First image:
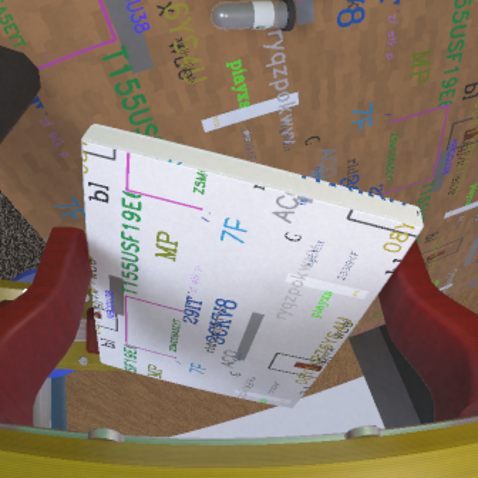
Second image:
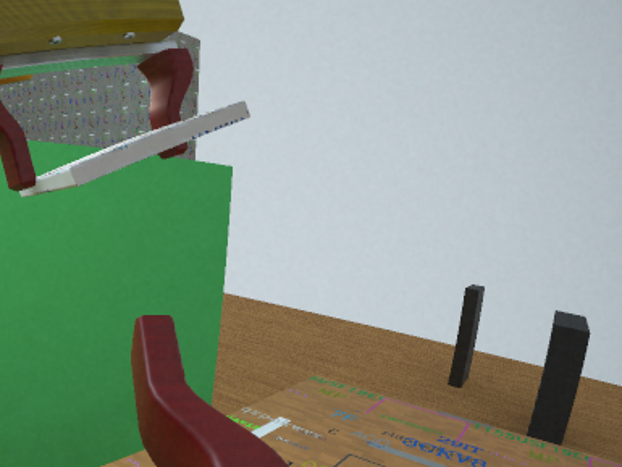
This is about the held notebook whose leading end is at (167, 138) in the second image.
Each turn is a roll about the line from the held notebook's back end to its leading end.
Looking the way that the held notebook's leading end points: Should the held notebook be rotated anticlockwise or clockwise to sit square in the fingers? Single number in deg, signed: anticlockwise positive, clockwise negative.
10

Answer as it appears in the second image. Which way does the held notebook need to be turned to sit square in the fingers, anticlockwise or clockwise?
Clockwise

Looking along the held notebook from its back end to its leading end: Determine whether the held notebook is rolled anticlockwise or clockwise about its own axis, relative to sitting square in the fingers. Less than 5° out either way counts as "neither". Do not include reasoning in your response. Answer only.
Clockwise

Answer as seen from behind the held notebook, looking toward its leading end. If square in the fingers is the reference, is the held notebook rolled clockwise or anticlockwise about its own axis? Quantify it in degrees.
10° clockwise
